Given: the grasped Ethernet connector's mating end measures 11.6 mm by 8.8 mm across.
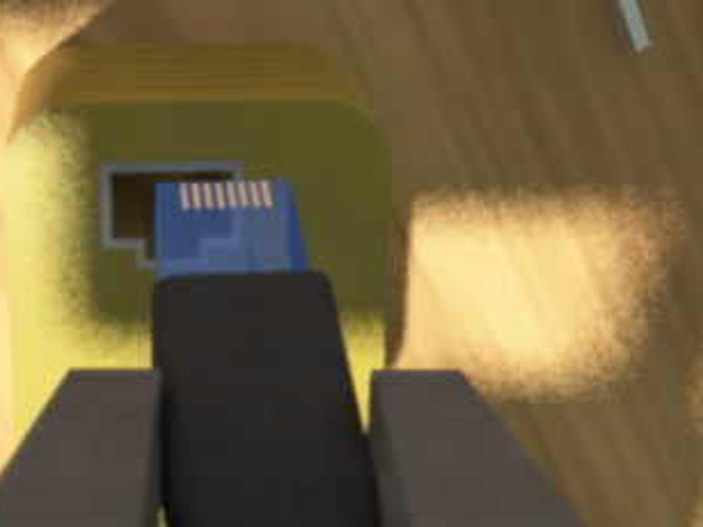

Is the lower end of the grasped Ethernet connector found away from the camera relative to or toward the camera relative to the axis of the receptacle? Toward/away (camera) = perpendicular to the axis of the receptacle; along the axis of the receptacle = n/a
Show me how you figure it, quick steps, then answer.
Leading end at (222, 210), receptacle at (172, 205)
Gap along the axis ≈ 16.4 mm
Pushed straight in, it lands at (209, 152)
Its miss has a component of 45.5 px toward the camera
Scale that way ≈ 9.7 px/mm
Offset = 45.5 / 9.7 = 4.7 mm
Answer: Toward
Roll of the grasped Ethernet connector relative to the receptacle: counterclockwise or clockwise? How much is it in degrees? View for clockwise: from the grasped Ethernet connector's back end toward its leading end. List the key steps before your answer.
Across its leading end, its midline runs from (155, 212) to (287, 208)
Matched to the receptacle, that would run from (155, 212) to (287, 208)
So it's rolled about 0°
Answer: 0°
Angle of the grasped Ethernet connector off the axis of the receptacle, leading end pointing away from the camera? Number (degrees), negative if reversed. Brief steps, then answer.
If it were straight, the grasped Ethernet connector would be seen about 20° from end-on
It's seen about 38° from end-on
Its back end leans 38 - 20 = 18° away from the camera, so its leading end points toward the camera
Answer: -18
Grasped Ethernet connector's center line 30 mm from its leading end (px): (259, 461)
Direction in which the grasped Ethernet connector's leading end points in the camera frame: [-0.10, -0.61, 0.79]
